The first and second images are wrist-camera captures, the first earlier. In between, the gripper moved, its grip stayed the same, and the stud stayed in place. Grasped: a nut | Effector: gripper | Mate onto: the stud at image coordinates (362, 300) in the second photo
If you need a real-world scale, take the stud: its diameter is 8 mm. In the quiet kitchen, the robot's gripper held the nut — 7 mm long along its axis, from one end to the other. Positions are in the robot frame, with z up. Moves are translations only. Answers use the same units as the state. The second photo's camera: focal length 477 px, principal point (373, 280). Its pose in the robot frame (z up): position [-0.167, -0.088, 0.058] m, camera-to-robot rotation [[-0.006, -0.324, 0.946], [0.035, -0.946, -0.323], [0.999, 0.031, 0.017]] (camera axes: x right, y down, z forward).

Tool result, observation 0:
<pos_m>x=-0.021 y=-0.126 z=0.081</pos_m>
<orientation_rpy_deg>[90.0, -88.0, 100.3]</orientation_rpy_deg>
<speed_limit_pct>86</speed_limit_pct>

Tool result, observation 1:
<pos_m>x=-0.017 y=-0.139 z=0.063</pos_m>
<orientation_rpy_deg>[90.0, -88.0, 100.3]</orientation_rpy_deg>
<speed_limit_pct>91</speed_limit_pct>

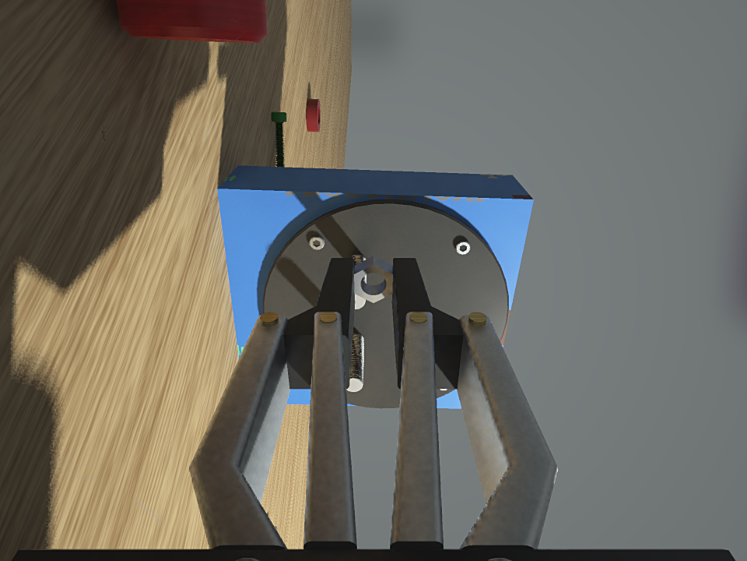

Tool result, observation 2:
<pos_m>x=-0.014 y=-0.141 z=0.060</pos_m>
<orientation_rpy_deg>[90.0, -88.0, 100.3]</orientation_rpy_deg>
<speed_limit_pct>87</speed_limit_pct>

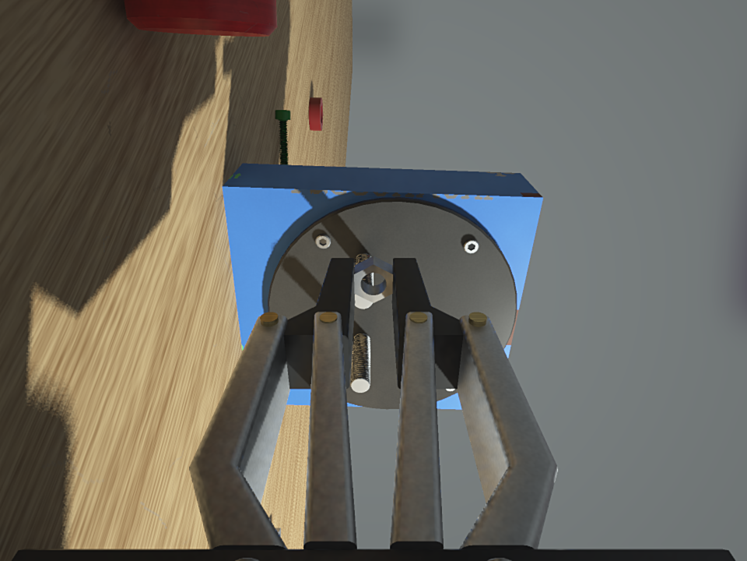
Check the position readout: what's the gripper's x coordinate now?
-0.014
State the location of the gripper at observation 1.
x=-0.017 y=-0.139 z=0.063
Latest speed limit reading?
87%
